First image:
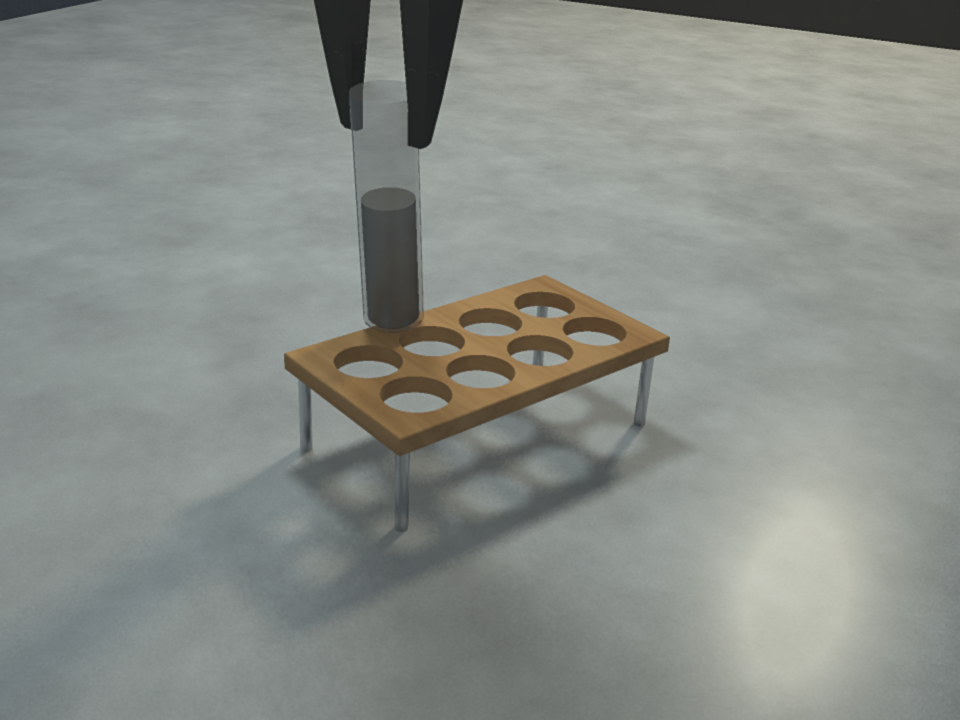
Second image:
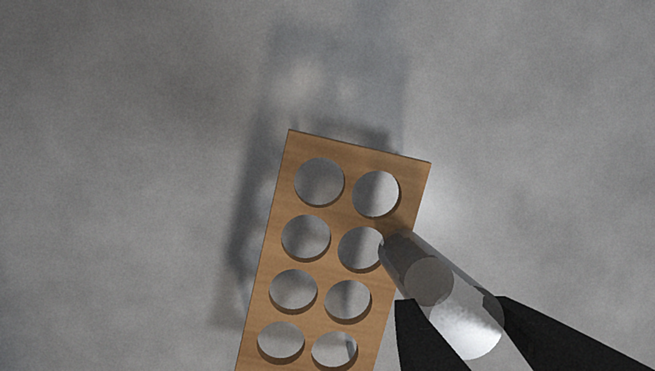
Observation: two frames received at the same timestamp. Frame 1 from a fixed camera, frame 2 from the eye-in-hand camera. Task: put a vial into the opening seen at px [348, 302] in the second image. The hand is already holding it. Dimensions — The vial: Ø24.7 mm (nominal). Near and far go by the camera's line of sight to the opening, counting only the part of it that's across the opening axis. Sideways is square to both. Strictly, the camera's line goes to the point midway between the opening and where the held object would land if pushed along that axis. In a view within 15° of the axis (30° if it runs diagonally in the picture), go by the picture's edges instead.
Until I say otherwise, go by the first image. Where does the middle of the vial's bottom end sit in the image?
[393, 318]
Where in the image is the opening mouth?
[490, 321]
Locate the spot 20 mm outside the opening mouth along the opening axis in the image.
[493, 277]
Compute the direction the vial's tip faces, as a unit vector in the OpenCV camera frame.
[-0.01, 0.84, 0.55]
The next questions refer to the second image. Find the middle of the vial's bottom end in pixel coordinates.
[400, 251]
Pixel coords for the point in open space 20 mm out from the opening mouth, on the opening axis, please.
[353, 320]
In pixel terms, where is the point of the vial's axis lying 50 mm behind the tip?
[426, 279]
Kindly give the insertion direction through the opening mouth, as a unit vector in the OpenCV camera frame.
[-0.08, -0.20, 0.98]
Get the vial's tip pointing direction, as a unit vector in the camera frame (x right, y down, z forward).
[-0.06, -0.10, 0.99]
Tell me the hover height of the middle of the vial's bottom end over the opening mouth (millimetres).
3.4 mm
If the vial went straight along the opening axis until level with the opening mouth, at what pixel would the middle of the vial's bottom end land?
[399, 248]
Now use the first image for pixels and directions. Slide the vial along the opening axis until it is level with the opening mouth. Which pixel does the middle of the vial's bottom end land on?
[393, 325]
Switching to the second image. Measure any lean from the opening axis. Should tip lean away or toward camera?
toward
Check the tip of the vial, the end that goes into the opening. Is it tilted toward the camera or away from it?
Away from it
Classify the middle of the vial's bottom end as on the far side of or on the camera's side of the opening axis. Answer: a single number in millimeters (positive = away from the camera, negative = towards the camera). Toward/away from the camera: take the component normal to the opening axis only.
-16.2
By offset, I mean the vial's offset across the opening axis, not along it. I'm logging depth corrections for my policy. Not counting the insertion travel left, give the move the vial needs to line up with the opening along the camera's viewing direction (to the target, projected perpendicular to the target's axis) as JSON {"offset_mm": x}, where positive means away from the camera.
{"offset_mm": 16.2}
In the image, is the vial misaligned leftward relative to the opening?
No
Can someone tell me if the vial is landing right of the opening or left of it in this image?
It's landing right of it.
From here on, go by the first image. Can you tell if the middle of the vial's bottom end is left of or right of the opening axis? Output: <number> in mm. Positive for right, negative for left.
-40.0
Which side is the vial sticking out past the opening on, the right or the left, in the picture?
left
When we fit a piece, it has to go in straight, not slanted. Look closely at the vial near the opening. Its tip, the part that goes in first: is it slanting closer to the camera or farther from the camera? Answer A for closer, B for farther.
B
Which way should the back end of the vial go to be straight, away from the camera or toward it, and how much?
Away from the camera, 5 degrees.
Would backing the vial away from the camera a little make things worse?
No
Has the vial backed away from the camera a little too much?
No
